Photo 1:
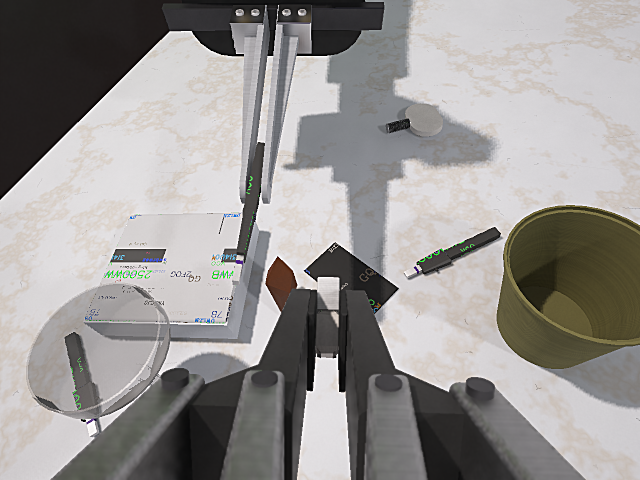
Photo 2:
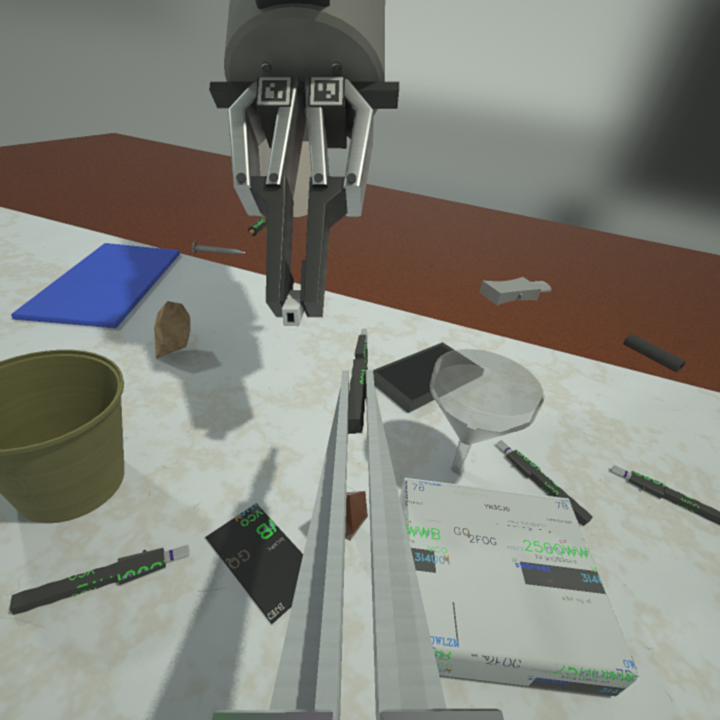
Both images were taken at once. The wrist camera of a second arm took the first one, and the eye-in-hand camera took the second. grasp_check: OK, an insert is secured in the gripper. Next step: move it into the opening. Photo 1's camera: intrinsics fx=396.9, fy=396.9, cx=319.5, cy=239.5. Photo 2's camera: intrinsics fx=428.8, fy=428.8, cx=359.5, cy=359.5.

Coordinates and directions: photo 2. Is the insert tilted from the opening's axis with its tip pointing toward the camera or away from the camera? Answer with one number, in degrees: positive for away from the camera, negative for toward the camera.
-1
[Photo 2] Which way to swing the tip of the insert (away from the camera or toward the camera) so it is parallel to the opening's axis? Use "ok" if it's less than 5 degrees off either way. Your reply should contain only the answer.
ok
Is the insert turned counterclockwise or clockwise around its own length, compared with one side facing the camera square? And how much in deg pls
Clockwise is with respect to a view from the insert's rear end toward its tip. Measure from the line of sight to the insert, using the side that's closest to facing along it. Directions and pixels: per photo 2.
Hard to tell from this view: probably between 7 degrees counterclockwise and 37 degrees counterclockwise. I'd look again from closer, or from another side.
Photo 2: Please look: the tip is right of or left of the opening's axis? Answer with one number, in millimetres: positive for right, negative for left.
32.6
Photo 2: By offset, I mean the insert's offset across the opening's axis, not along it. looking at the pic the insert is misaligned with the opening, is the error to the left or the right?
to the right
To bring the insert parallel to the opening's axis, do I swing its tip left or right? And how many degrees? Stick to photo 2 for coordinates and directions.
2 degrees left
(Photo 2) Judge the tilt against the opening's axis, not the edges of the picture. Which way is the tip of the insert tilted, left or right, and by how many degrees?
Right, 2 degrees
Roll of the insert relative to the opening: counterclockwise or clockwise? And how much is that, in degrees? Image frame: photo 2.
Hard to tell from this view: probably between 4 degrees clockwise and 26 degrees counterclockwise. A closer look or another angle would help.
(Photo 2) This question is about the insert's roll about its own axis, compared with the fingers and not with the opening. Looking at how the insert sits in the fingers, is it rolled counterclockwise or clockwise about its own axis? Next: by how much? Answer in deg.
Unclear from this view: somewhere between 16 degrees clockwise and 14 degrees counterclockwise. A closer look or another angle would help.
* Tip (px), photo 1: [235, 283]
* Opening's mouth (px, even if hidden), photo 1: [328, 282]
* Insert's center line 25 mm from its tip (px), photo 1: [247, 222]
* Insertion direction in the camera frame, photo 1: [-0.03, 0.86, -0.51]
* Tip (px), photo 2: [364, 332]
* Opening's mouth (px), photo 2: [290, 317]
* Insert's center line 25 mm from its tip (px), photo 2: [361, 361]
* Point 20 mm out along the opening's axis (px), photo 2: [282, 338]
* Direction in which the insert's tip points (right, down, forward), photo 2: [0.06, -0.51, 0.86]
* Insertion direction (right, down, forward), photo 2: [0.02, -0.50, 0.87]
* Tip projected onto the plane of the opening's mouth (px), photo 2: [364, 330]
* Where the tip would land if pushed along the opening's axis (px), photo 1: [235, 286]
